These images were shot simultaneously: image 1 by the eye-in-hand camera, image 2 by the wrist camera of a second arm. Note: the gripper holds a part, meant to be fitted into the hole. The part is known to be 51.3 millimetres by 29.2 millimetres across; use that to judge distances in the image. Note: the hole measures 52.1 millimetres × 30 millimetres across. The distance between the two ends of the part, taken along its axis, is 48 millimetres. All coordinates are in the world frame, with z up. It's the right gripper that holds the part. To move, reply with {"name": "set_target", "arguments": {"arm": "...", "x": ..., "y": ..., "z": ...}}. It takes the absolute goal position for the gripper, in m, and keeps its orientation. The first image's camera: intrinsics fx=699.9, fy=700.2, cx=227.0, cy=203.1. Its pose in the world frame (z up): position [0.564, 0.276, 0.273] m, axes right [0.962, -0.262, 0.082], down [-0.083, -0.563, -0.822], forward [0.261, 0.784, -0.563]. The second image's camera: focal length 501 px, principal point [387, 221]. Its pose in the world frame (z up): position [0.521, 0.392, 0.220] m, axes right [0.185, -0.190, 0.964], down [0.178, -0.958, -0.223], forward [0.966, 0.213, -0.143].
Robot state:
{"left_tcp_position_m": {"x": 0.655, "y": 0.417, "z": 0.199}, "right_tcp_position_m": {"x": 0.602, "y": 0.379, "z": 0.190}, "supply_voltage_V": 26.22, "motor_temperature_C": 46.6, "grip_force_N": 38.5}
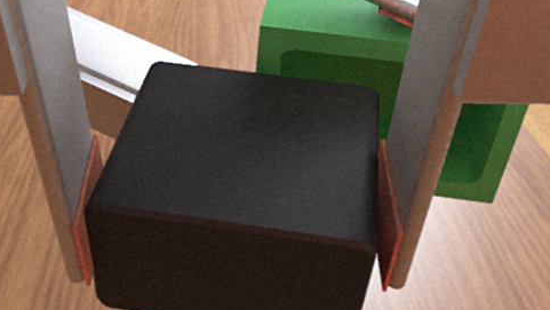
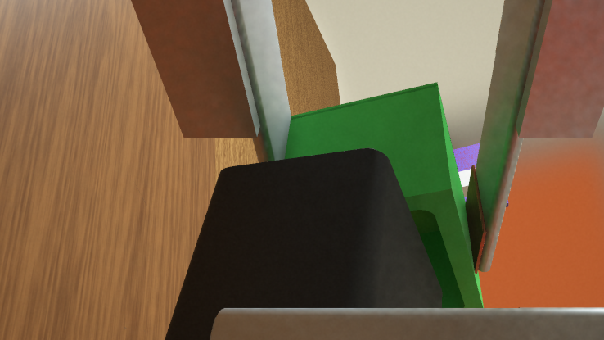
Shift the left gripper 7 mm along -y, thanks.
{"name": "set_target", "arguments": {"arm": "left", "x": 0.655, "y": 0.410, "z": 0.199}}

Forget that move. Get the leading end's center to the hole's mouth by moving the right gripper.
{"name": "set_target", "arguments": {"arm": "right", "x": 0.630, "y": 0.373, "z": 0.193}}
